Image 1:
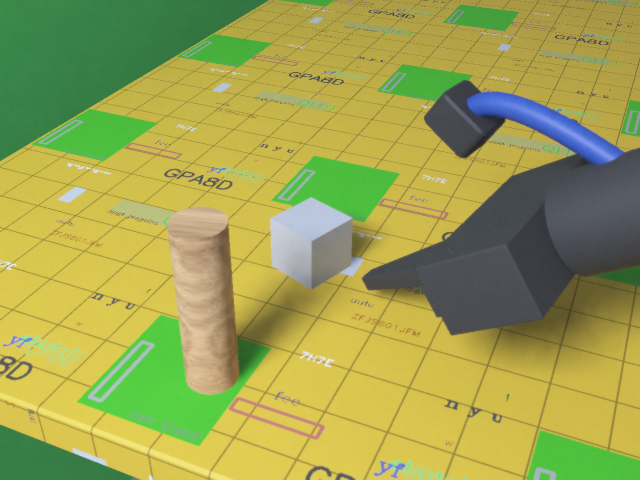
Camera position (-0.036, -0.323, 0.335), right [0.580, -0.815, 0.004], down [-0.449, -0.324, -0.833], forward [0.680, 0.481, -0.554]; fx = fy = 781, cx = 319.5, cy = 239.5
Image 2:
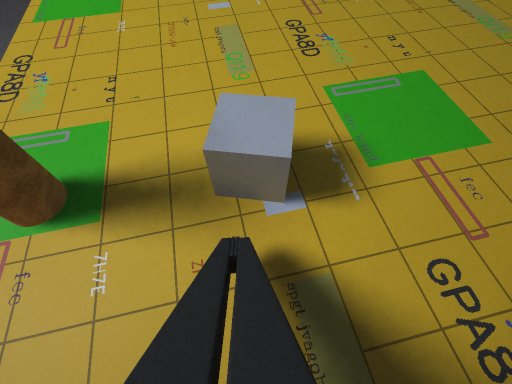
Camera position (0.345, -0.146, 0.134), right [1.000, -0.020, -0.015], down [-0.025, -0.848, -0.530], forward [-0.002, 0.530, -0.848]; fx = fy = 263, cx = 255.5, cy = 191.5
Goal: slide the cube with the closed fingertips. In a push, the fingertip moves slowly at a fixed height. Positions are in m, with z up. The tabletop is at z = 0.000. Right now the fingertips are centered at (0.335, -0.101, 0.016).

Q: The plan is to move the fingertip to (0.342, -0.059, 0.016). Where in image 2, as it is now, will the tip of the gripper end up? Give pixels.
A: (250, 173)

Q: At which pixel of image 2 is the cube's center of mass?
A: (253, 149)

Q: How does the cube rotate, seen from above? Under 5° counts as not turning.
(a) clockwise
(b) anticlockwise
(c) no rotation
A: c
